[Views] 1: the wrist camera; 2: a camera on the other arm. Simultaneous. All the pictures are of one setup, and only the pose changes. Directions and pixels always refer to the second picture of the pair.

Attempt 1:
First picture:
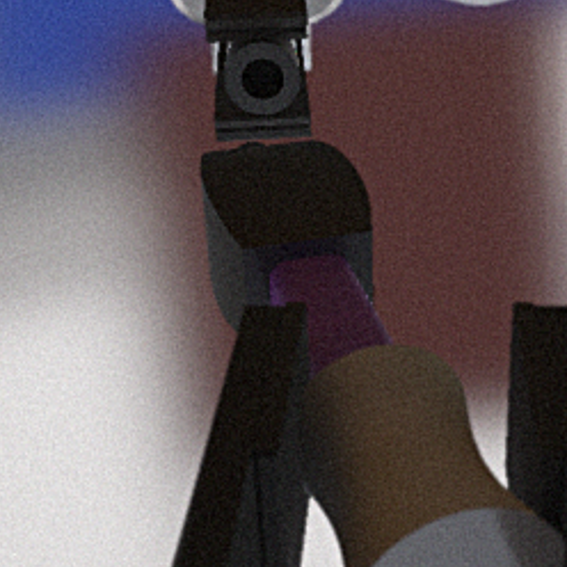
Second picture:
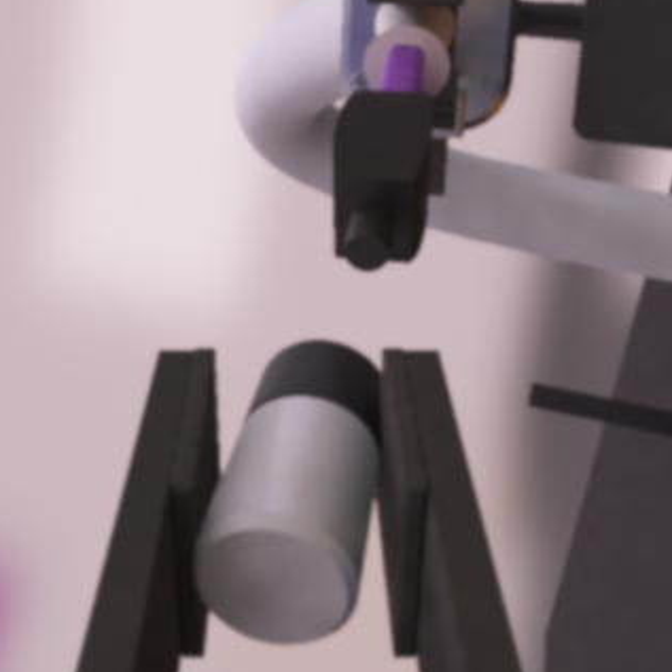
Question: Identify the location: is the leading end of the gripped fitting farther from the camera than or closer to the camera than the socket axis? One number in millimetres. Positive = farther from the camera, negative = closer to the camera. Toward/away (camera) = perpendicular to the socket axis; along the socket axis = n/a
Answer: 2.1

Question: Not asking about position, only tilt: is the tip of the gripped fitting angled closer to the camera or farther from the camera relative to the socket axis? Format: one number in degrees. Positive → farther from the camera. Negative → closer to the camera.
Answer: 9.7

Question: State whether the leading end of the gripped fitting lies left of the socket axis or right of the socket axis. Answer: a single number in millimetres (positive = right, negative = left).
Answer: 0.5

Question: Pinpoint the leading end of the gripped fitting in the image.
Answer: (366, 253)

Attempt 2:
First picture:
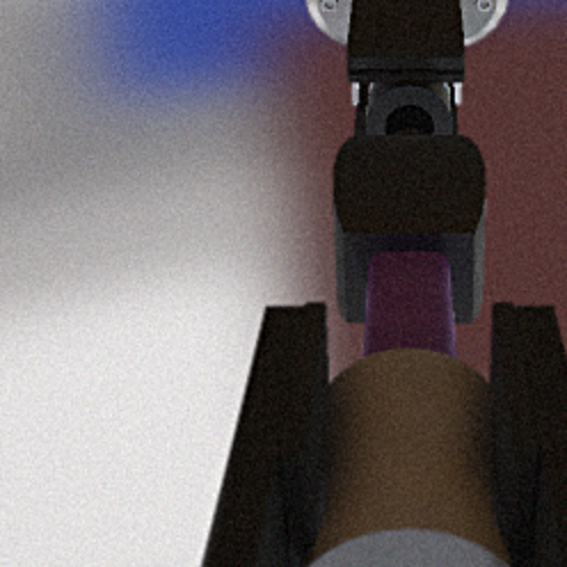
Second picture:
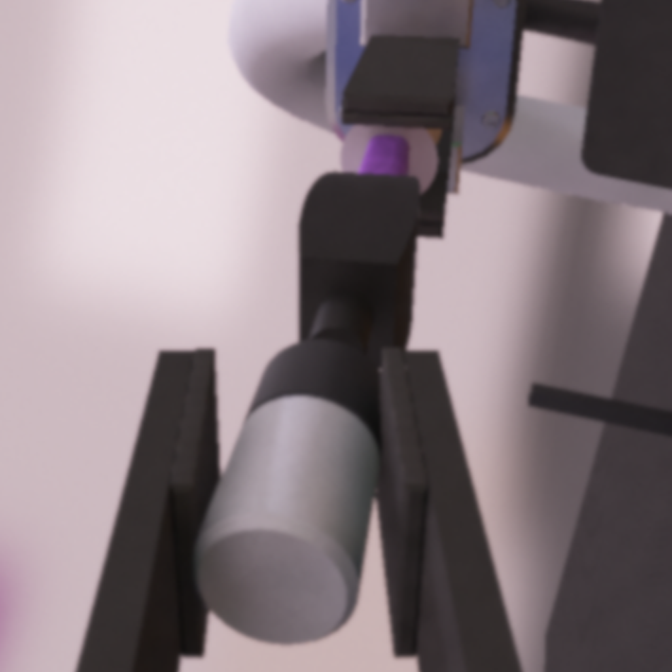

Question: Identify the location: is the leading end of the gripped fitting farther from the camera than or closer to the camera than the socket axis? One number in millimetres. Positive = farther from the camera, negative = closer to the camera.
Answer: 0.0

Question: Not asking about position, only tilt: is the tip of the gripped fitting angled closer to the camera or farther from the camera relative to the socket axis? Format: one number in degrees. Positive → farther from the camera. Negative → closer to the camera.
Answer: 0.0

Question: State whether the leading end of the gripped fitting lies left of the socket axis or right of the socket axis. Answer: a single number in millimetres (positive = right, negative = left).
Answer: 0.0

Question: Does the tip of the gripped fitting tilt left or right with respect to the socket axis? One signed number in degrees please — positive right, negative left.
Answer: 0.0

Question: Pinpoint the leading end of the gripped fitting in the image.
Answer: (336, 351)

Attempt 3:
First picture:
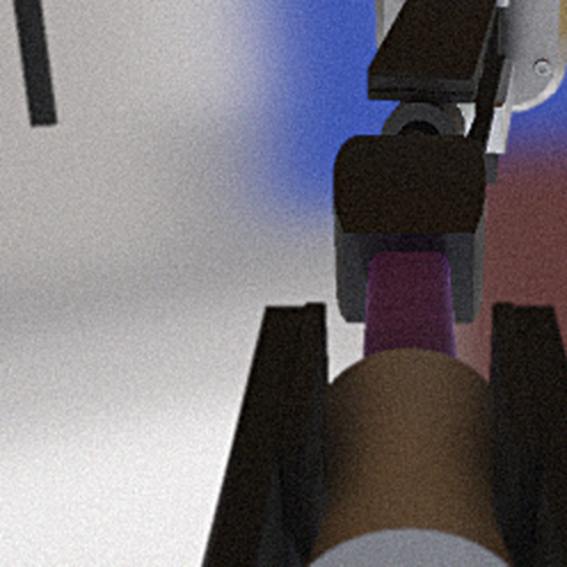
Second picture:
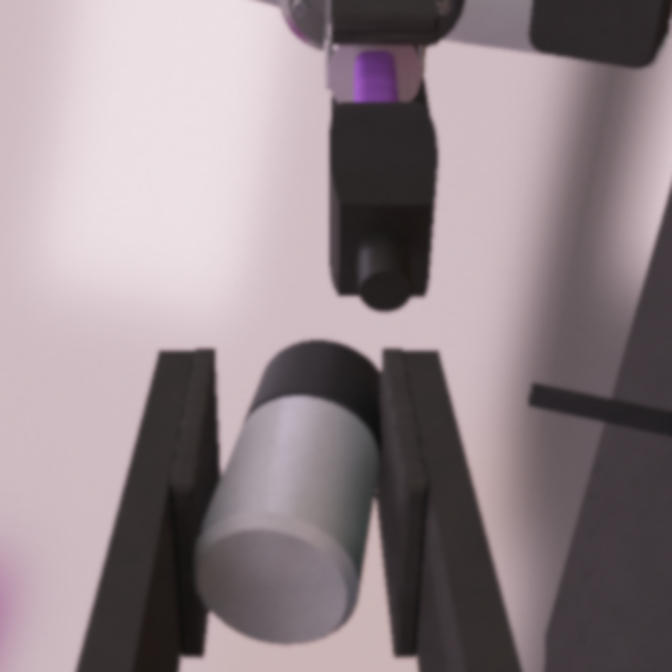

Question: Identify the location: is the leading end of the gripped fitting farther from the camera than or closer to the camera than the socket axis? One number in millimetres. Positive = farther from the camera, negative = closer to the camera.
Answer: -2.7

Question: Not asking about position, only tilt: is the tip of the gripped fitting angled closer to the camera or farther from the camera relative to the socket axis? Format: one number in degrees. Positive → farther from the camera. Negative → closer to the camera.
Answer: 7.8

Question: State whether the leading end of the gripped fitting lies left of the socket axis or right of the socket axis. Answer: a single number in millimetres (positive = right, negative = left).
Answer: 4.6

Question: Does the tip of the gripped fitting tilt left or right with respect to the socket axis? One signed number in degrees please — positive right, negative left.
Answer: 8.8

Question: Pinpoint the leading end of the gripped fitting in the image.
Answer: (385, 292)
